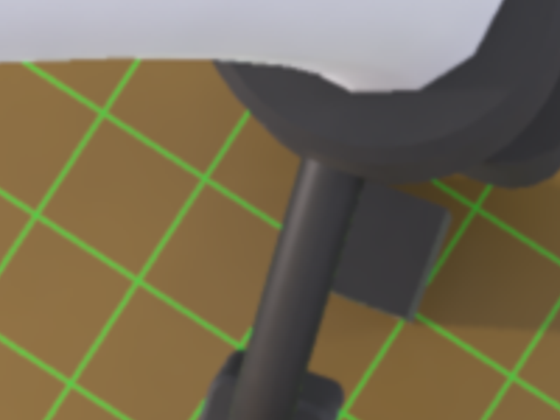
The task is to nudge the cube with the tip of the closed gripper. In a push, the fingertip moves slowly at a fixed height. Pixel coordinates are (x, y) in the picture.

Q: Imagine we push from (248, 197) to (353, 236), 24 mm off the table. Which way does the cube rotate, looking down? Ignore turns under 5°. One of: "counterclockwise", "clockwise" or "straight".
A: straight
